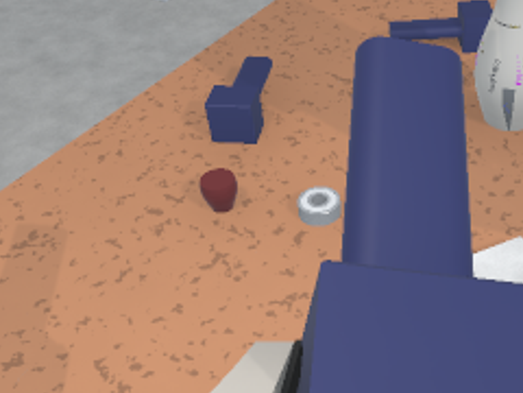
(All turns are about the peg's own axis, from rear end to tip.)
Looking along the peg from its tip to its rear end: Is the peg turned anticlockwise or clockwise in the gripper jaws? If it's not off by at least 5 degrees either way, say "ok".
anticlockwise
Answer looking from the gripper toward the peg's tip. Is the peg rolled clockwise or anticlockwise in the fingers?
clockwise
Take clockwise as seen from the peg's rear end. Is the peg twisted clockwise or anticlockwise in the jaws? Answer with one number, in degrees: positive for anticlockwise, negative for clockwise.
-13
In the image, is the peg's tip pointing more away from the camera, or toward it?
away
